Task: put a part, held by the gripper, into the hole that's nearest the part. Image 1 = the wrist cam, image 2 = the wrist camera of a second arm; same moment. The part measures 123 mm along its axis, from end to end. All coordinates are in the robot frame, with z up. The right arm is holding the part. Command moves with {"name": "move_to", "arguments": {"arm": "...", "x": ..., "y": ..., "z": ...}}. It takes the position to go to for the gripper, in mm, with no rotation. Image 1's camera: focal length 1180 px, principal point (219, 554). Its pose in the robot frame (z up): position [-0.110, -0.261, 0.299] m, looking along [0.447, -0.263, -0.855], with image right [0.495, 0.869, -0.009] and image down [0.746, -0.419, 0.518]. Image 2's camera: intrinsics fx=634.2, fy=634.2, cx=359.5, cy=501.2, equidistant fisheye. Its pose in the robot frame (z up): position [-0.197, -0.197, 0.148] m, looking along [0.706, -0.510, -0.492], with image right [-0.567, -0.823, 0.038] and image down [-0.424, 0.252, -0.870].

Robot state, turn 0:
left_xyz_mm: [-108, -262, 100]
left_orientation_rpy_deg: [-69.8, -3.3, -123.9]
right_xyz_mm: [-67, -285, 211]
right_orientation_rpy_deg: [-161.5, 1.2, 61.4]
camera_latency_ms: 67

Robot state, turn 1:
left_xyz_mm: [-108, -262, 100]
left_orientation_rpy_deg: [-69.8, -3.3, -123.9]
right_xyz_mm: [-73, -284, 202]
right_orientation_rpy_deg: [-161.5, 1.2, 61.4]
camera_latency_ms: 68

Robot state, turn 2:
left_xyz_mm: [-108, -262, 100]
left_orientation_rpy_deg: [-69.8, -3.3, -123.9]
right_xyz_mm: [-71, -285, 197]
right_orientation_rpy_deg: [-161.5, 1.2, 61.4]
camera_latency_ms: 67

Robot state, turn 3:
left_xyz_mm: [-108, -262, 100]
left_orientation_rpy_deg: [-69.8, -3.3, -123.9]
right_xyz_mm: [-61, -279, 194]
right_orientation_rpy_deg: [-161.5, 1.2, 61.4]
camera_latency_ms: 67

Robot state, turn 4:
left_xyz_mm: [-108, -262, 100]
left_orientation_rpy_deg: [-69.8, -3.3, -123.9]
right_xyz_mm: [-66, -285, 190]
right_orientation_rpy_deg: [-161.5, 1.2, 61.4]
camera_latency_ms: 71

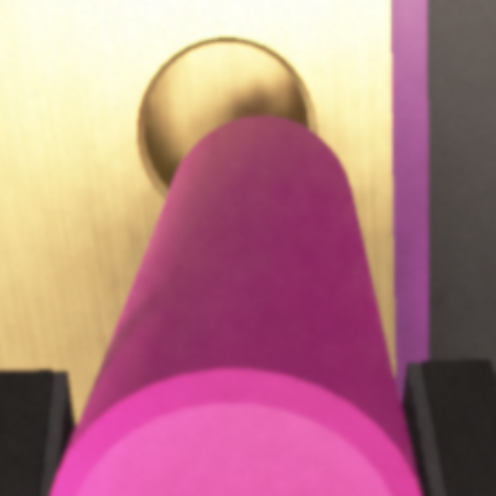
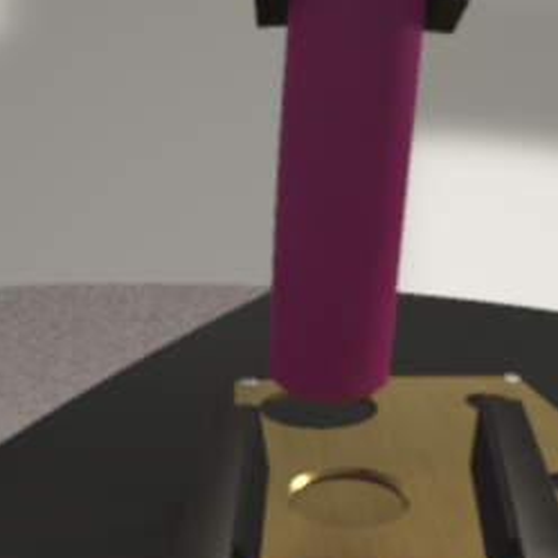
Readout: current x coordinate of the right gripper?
-66 mm
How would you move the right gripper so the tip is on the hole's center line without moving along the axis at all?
{"name": "move_to", "arguments": {"arm": "right", "x": -74, "y": -287, "z": 190}}
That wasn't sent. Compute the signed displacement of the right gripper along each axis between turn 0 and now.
[1, 0, -21]
